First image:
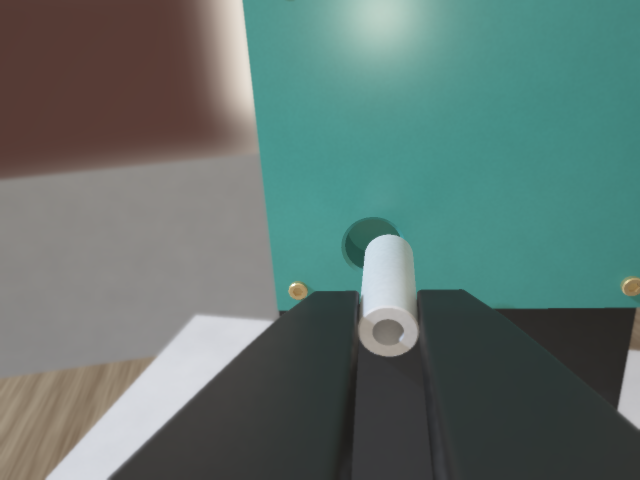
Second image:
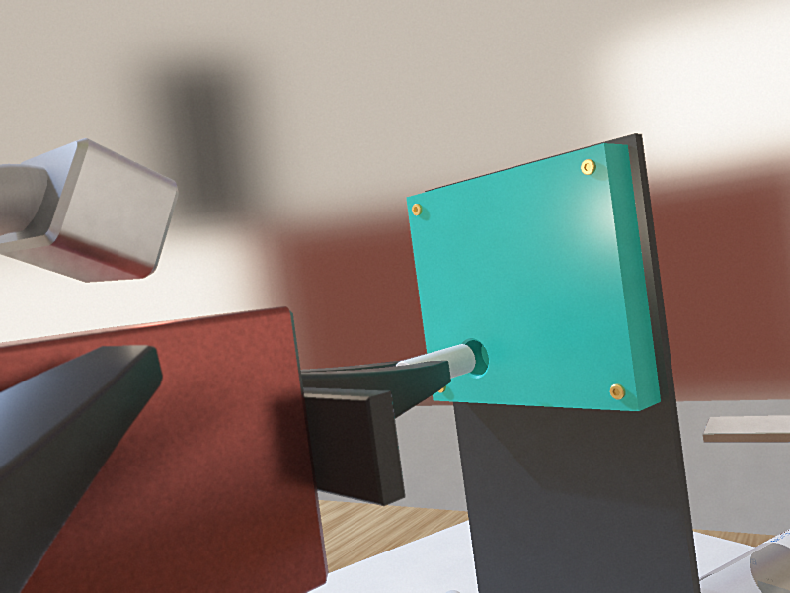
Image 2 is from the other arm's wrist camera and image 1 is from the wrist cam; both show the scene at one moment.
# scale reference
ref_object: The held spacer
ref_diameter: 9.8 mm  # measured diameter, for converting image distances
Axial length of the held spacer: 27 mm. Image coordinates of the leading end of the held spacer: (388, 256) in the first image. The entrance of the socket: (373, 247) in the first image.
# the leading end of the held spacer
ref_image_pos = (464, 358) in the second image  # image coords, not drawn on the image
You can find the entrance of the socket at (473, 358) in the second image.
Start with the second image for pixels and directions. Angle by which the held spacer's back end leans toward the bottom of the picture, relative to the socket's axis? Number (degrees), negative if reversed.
2

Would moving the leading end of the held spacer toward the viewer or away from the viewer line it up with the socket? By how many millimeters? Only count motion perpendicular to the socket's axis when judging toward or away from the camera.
Away, 3 mm

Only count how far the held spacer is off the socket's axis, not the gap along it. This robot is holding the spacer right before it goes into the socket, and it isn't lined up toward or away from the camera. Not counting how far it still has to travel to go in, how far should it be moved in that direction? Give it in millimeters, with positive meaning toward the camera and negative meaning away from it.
-3 mm

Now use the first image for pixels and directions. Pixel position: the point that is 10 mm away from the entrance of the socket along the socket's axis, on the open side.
(372, 266)

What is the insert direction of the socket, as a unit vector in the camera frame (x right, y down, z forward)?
[0.11, -0.40, 0.91]

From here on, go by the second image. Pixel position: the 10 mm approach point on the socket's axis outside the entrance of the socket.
(453, 363)

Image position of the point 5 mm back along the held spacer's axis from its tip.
(454, 361)

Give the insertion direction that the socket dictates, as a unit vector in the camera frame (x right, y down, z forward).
[0.74, -0.11, 0.67]

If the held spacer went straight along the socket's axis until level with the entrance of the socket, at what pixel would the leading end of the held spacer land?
(480, 354)

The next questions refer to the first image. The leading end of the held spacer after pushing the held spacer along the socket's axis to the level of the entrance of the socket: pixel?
(388, 241)

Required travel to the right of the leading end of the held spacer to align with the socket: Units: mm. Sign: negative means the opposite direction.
-3

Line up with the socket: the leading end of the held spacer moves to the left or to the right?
Left
